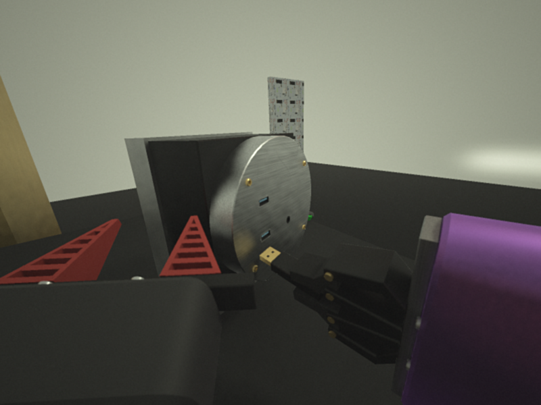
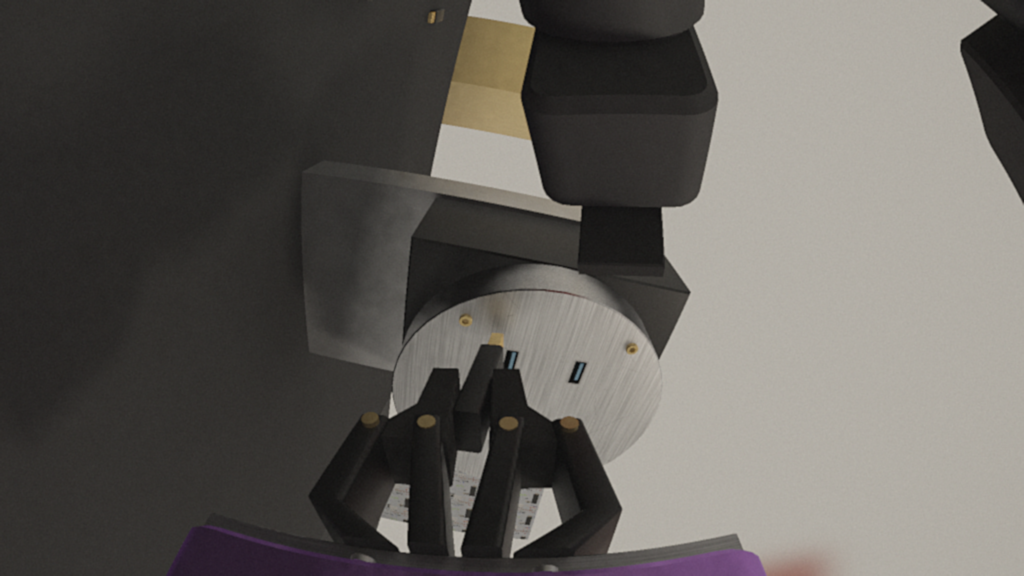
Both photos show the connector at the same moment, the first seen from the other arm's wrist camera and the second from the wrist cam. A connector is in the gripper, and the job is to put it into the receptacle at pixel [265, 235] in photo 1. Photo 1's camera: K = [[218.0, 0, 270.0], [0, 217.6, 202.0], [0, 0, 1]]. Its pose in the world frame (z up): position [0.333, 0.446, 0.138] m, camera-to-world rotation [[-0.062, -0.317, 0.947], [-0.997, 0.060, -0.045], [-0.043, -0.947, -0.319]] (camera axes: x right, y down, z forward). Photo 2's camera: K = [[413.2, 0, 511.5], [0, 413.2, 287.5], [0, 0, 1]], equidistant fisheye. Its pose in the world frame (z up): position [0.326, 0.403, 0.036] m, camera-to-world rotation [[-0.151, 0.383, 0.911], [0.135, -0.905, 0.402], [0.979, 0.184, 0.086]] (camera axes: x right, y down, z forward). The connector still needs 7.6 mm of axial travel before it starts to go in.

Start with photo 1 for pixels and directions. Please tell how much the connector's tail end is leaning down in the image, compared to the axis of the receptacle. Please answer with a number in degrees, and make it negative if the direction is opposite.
11

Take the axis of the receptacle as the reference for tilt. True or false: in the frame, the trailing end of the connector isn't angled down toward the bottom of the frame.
False

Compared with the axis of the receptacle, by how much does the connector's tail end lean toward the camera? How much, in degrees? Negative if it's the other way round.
1

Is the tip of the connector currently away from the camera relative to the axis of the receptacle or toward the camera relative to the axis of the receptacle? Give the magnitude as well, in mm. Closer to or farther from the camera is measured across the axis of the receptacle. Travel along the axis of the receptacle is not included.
6 mm toward

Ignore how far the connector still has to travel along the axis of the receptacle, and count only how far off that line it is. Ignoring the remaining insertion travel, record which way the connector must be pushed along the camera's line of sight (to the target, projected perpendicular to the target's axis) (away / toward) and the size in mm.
Away, 6 mm

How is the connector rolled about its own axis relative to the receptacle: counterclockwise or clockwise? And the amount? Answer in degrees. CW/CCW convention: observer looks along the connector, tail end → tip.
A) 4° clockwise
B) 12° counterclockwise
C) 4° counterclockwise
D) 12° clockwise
B

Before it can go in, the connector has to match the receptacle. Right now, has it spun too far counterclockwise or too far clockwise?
counterclockwise
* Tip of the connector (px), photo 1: (265, 252)
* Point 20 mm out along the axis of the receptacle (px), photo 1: (287, 241)
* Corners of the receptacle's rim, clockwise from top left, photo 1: (261, 235), (270, 229), (270, 235), (261, 241)
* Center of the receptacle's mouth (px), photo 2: (509, 362)
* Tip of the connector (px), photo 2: (497, 346)
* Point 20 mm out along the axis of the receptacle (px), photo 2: (508, 395)
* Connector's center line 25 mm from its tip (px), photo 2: (485, 381)
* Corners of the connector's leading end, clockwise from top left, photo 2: (491, 332), (503, 333), (503, 360), (492, 359)
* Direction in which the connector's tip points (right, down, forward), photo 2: [0.14, -0.35, 0.93]
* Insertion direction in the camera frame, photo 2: [0.02, -0.49, 0.87]
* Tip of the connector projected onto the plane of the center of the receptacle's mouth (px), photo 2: (498, 335)
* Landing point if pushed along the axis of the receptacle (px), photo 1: (257, 250)
